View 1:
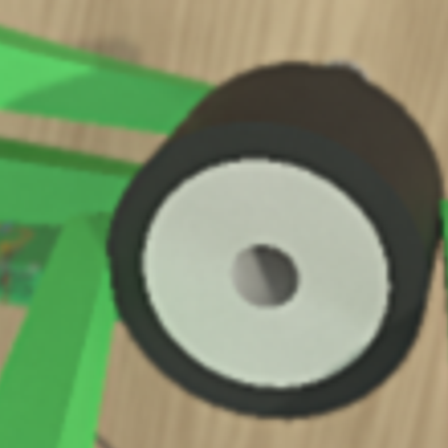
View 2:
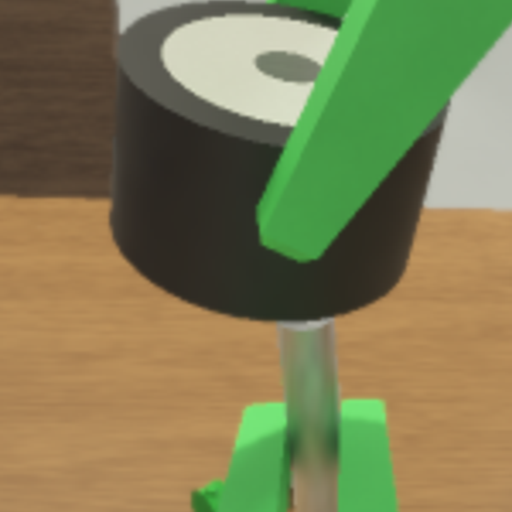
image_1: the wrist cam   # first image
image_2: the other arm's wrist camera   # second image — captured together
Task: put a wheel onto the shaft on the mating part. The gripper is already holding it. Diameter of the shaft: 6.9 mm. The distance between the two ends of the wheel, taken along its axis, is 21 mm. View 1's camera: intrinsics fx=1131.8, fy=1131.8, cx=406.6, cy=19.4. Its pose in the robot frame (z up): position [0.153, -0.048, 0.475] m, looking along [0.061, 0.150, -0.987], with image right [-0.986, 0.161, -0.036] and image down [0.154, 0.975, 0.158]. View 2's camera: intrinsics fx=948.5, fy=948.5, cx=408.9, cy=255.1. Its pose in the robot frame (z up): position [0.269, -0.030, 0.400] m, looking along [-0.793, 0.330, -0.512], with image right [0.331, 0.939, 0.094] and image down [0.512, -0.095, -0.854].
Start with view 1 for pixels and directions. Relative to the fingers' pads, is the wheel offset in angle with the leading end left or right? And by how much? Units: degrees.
right, 8.9°
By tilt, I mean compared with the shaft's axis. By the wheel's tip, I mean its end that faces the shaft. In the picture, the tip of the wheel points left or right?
right
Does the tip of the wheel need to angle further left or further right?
Further left
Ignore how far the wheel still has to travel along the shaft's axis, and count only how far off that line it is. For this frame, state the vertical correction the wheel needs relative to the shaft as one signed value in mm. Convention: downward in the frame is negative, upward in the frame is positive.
-3.9 mm
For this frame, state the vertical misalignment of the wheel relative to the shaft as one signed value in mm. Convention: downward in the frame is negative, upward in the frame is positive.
+3.9 mm
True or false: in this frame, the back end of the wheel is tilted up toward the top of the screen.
False
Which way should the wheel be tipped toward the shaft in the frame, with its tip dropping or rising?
dropping
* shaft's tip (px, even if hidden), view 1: (302, 205)
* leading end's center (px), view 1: (305, 193)
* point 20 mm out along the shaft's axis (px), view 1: (289, 245)
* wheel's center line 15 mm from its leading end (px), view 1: (277, 251)
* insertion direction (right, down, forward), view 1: [-0.02, -0.06, 1.00]
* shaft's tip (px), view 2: (305, 314)
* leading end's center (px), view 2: (263, 231)
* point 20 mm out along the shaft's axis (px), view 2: (292, 159)
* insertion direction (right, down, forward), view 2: [0.01, 0.88, 0.48]
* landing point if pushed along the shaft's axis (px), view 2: (271, 312)
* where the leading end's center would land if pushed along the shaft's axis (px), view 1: (311, 175)
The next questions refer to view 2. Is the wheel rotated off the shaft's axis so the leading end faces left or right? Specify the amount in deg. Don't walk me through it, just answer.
left, 12.1°
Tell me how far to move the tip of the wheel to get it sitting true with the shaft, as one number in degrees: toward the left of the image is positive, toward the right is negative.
-12.1°
